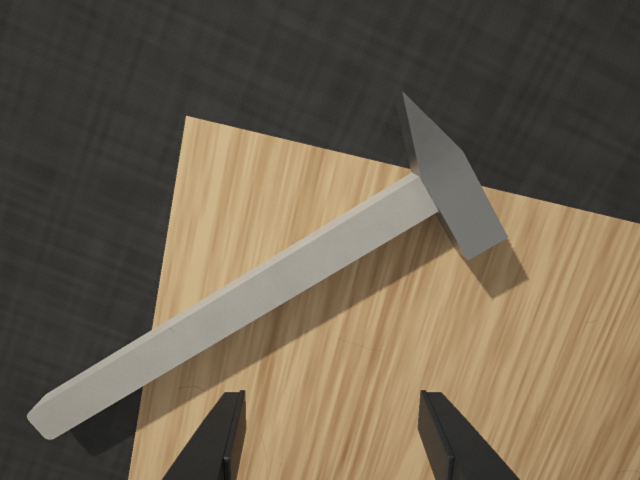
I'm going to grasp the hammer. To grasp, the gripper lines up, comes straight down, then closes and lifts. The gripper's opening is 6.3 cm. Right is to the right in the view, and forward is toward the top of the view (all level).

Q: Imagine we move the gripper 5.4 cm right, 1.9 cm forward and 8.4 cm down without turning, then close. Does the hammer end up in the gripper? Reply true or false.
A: false

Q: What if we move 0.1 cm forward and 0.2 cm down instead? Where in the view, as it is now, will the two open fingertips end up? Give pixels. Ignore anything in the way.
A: (246, 403) and (417, 403)

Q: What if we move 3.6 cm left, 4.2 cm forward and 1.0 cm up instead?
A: (122, 315) and (320, 315)

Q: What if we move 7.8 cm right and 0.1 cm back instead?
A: (458, 408) and (626, 408)
